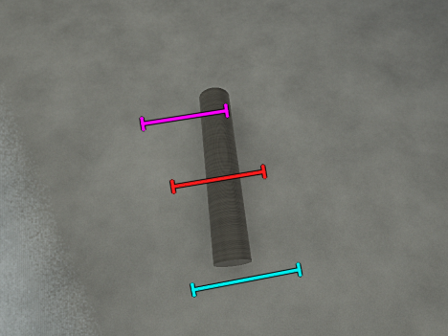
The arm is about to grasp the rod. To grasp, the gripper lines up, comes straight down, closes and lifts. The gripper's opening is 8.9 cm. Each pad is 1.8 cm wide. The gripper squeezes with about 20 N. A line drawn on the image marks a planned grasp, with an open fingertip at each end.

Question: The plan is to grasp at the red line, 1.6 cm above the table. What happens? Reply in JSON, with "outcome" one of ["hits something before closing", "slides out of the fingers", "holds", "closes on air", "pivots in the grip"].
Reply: {"outcome": "holds"}
